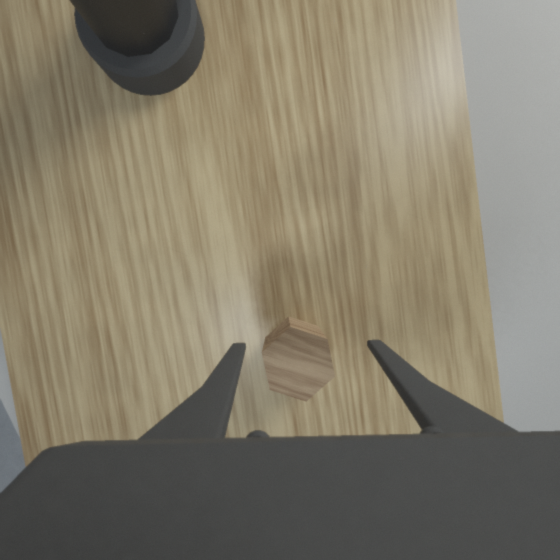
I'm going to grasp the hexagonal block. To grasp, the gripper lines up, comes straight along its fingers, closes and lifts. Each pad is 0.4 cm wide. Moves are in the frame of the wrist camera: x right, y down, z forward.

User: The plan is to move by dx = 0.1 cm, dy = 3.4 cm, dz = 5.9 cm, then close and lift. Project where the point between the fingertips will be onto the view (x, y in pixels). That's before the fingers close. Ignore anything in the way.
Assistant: (298, 366)

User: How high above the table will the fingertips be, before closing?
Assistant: 2.2 cm

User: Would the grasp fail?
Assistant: No
